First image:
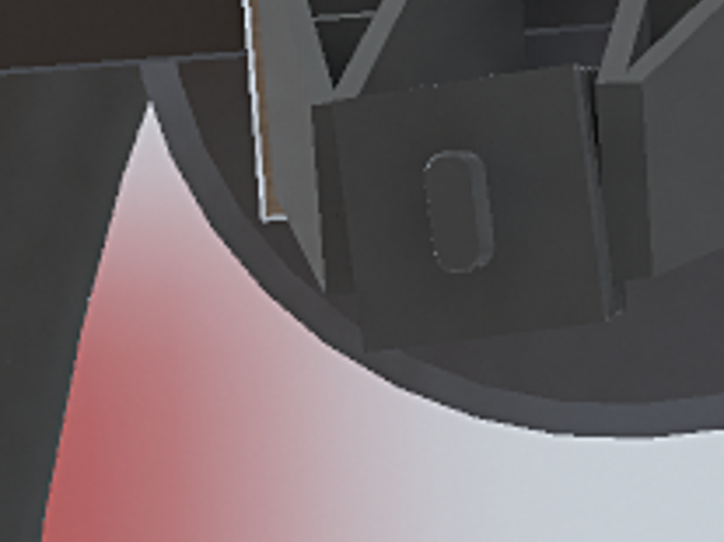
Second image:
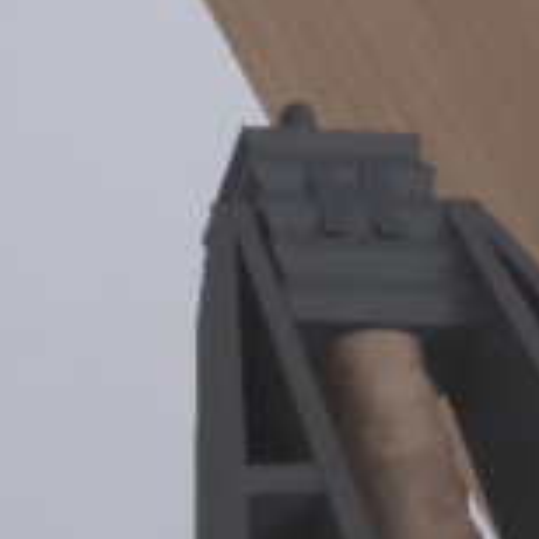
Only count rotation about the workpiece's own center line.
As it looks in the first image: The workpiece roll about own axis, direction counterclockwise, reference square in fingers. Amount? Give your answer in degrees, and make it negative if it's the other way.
+5

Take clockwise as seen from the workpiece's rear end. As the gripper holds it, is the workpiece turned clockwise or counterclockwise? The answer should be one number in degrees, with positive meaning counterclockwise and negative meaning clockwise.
-5

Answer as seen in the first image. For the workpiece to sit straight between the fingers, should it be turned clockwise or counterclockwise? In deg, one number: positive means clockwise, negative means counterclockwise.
+5

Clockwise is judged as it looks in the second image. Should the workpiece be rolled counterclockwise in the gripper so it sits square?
yes
